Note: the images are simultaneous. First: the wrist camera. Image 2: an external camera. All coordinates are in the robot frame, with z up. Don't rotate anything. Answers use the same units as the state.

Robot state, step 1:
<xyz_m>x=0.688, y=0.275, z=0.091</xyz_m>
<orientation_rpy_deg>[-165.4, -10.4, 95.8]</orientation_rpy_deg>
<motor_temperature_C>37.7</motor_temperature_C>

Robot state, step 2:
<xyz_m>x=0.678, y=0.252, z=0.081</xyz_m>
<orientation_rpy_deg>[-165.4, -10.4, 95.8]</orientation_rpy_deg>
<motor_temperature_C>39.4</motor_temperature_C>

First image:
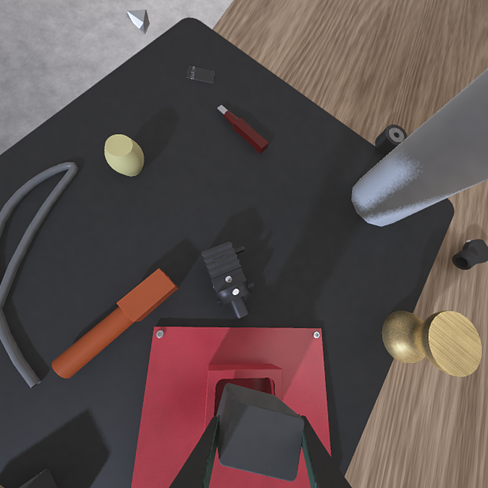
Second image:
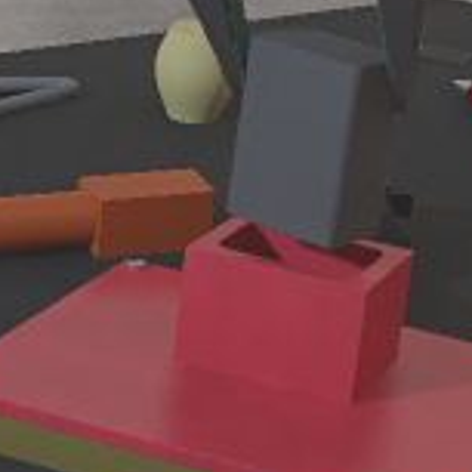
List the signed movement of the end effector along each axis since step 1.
x=-0.010, y=-0.023, z=-0.010

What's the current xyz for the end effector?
x=0.678, y=0.252, z=0.081
